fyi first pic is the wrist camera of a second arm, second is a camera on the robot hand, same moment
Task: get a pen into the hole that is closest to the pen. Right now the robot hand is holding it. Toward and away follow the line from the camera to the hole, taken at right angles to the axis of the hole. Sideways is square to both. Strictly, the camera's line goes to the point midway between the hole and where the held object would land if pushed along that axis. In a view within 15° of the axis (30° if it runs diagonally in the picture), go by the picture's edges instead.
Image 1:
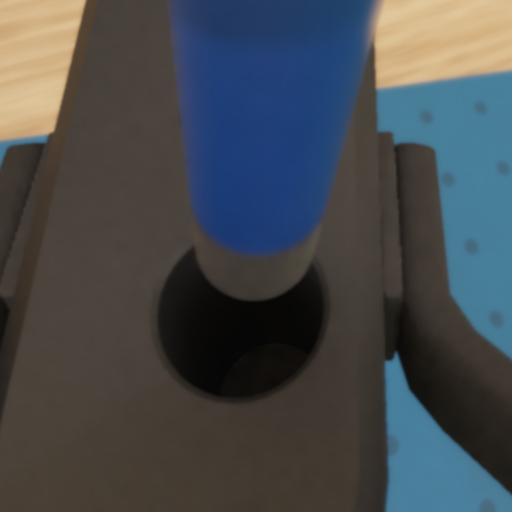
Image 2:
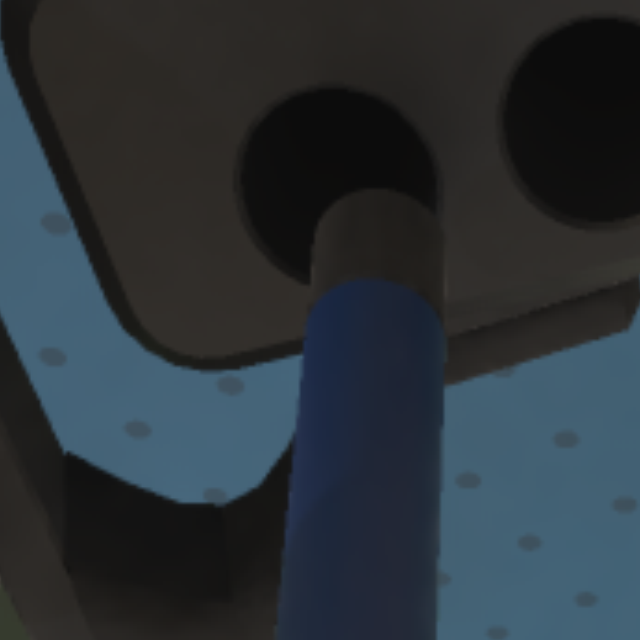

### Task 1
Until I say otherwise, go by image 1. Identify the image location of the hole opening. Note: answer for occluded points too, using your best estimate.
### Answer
(240, 305)
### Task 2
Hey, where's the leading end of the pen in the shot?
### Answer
(255, 243)
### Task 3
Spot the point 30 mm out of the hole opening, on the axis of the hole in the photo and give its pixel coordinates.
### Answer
(185, 148)
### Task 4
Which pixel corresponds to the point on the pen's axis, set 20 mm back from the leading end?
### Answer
(263, 137)
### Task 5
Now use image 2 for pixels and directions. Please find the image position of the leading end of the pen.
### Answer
(381, 243)
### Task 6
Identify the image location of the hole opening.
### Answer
(339, 192)
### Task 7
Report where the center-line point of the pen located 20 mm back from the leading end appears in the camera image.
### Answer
(371, 410)
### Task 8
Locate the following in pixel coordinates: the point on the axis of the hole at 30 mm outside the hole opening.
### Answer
(312, 389)
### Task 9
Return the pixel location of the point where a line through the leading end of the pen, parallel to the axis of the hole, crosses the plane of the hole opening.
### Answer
(385, 204)
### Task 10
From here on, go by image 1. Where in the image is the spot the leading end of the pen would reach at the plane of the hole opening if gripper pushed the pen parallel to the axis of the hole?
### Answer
(261, 270)
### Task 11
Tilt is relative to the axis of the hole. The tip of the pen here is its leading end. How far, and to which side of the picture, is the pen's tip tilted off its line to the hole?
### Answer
6° to the left
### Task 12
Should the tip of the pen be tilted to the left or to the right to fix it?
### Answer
The tip should be tilted to the right.
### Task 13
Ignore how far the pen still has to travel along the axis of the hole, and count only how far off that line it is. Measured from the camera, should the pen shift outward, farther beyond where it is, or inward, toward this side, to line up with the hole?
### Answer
Inward
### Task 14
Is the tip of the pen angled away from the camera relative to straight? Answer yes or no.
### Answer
yes
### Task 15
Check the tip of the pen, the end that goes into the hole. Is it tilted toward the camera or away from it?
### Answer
Away from it
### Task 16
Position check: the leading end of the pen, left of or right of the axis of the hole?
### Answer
right
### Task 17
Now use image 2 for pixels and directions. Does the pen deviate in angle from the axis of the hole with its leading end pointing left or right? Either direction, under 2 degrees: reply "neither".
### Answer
neither
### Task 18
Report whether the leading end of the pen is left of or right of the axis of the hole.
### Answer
right
